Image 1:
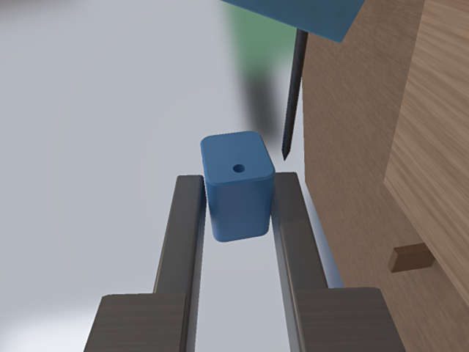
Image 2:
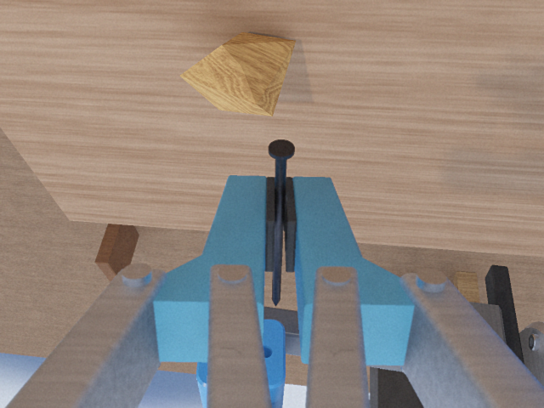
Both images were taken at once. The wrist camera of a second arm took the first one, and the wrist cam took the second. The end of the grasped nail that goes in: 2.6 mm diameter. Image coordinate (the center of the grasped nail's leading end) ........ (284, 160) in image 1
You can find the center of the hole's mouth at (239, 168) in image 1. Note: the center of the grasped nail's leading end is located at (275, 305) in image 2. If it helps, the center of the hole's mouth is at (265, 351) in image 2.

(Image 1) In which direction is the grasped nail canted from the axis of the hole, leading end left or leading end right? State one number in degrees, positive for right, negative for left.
0

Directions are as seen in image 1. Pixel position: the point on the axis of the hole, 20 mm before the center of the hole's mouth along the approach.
(238, 112)

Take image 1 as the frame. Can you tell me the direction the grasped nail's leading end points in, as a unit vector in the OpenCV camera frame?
[0.02, 0.72, 0.70]

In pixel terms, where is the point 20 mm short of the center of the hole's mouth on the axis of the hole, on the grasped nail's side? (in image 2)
(266, 317)

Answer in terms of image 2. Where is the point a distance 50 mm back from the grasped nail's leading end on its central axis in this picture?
(279, 193)

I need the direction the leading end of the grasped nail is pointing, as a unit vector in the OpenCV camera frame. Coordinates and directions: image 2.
[-0.01, 0.68, 0.73]

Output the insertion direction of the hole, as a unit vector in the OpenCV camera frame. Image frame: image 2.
[-0.02, 0.68, 0.74]

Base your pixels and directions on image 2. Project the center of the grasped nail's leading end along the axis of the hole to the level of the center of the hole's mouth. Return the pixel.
(275, 311)

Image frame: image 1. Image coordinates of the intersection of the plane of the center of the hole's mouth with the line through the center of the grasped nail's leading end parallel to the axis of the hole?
(283, 168)
